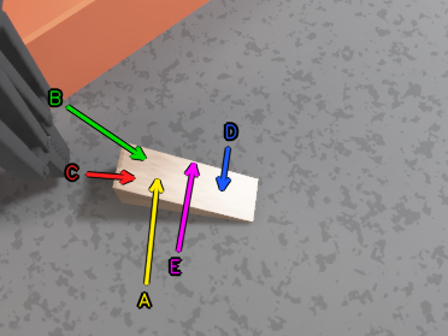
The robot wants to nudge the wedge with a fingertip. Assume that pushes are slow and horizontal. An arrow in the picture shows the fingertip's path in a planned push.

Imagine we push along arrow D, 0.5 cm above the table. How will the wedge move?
It slides, and turns clockwise by about 25° (seen from above).
